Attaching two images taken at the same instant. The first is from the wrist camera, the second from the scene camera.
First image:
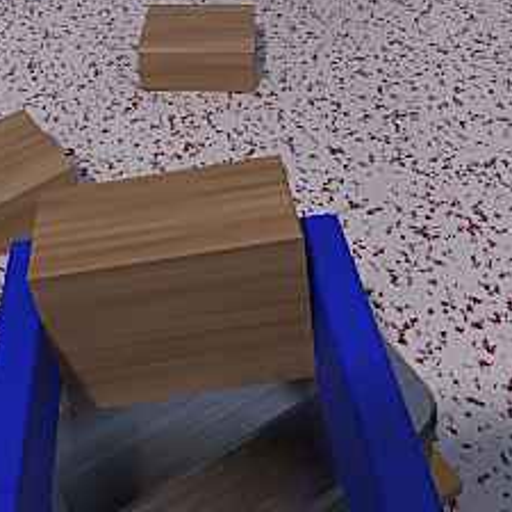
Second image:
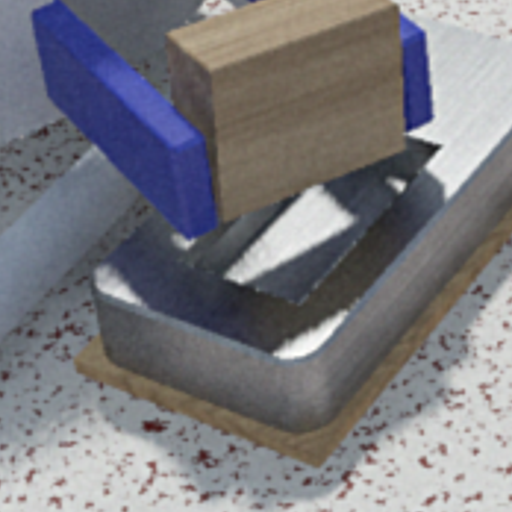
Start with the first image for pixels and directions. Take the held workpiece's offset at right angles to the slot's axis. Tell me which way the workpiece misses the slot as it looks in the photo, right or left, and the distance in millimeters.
Right, 3 millimeters

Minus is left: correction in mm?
-3 mm

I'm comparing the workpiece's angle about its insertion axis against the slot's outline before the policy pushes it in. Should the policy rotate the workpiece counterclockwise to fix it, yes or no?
Yes.

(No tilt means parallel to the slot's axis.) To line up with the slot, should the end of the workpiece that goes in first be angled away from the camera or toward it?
toward

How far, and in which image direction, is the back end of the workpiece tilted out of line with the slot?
5° to the left

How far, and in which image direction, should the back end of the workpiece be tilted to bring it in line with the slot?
5° to the right
